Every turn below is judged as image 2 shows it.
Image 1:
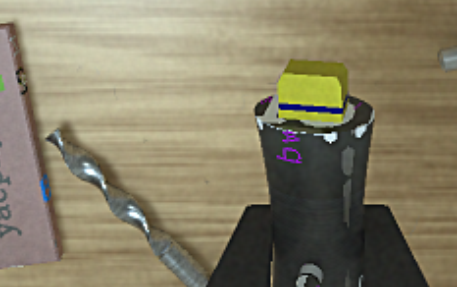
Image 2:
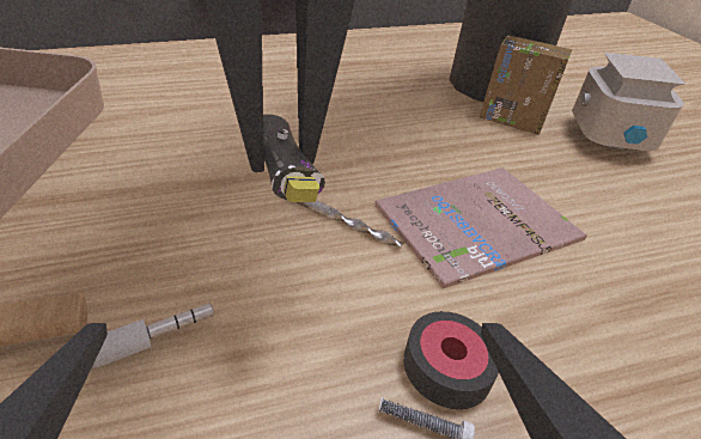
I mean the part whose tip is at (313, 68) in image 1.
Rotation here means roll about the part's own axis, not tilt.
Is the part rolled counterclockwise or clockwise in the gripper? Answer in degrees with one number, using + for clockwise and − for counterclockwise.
11
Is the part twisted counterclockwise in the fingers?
no
